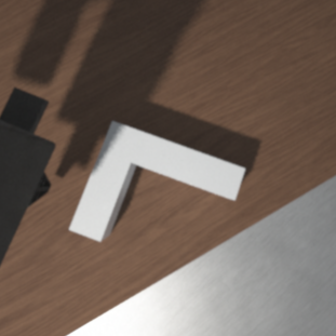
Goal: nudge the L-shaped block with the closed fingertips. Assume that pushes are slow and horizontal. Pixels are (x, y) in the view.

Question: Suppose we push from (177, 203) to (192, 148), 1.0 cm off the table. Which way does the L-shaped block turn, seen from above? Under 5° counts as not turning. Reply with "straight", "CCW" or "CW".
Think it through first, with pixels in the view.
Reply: In the view, it goes mostly up.
The center of mass is at (148, 173).
The push's line passes right of the center of mass.
Pushing up, right of the center of mass, turns it counterclockwise.
Answer: CCW
